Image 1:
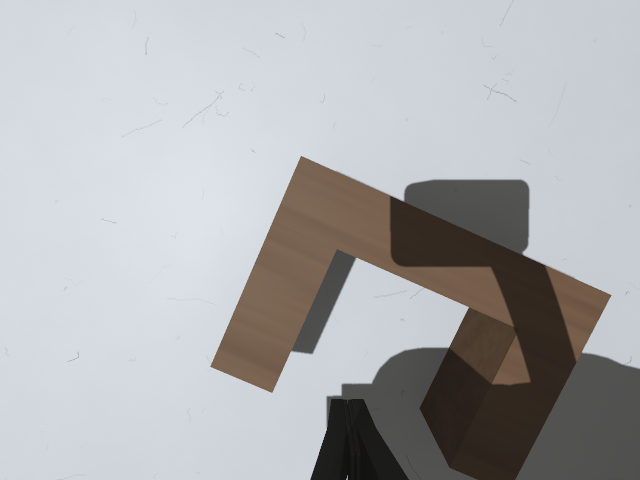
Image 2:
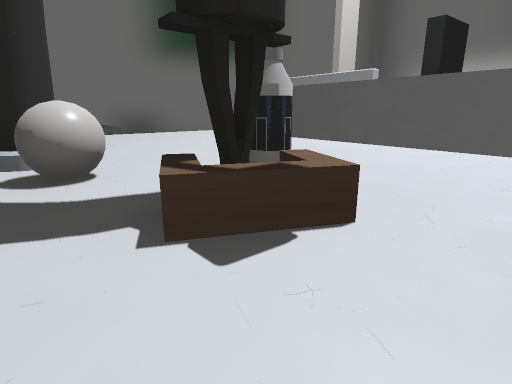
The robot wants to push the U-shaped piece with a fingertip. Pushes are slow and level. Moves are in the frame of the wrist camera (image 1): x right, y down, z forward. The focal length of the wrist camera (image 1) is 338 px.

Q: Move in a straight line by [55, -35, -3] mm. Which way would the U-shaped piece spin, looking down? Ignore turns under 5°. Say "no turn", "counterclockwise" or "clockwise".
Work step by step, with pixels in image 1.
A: The push goes from [347, 420] to [492, 333].
In image 1, it goes mostly right.
The center of mass is at [405, 296].
The push's line passes below the center of mass.
Pushing right, below the center of mass, turns it counterclockwise.
Answer: counterclockwise
